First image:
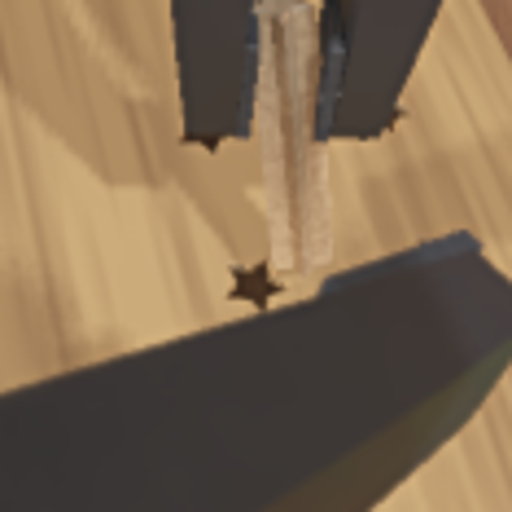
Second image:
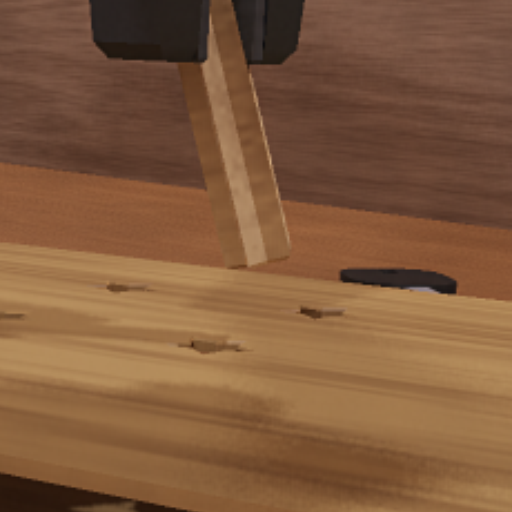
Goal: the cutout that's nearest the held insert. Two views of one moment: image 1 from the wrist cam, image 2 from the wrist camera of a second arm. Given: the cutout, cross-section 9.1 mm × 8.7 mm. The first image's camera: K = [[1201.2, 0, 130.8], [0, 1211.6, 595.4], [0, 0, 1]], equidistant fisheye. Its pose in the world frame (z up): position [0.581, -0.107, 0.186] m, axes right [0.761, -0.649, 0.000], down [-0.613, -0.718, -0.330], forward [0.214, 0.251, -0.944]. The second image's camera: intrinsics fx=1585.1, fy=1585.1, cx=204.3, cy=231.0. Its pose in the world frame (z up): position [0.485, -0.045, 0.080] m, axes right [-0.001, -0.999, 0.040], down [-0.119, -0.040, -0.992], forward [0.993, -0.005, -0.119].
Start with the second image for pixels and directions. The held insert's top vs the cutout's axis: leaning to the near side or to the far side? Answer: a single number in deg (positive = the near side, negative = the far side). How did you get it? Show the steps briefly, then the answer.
If it were straight, the held insert would be seen about 82° from end-on
It's seen about 83° from end-on
Its top leans 83 - 82 = 1° to the far side, so its bottom points to the near side
Answer: -1
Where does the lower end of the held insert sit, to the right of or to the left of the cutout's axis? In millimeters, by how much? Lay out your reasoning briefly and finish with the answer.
Bottom at [262, 262], cutout at [212, 345]
Gap along the axis ≈ 9.0 mm
Pushed straight in, it lands at [259, 343]
Its miss has a component of 47.0 px right
Scale that way ≈ 9.09 px/mm
Offset = 47.0 / 9.09 = 5.2 mm
Answer: 5.2 mm right
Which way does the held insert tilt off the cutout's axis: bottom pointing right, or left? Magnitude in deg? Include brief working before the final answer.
Bottom at [262, 262]
20 mm back along its center line: [221, 85]
If it were straight, that would be at [270, 80]
The difference has a component of 49.5 px left
At about 9.19 px/mm, that's 49.5 / 9.19 = 5.4 mm
Its top leans asin(5.4 / 20) = 16° that way, so its bottom points right
Answer: 16 deg right
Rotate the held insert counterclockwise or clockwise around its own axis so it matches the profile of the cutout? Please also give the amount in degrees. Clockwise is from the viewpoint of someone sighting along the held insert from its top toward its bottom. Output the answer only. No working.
12 deg counterclockwise
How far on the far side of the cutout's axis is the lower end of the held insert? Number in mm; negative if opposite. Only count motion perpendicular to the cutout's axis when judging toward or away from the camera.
2.6
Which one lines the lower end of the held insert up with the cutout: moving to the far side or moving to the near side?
Near side
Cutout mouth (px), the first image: [255, 283]
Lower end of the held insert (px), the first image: [302, 261]
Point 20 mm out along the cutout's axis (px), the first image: [269, 194]
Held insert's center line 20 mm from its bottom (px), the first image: [292, 139]
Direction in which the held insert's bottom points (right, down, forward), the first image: [0.16, 0.52, 0.84]
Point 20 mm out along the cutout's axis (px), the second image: [219, 163]
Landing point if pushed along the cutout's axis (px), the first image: [294, 298]
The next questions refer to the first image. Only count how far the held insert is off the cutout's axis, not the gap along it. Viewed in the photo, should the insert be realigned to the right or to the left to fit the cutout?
Left
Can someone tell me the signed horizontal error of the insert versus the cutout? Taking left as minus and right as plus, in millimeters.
+5.7 mm
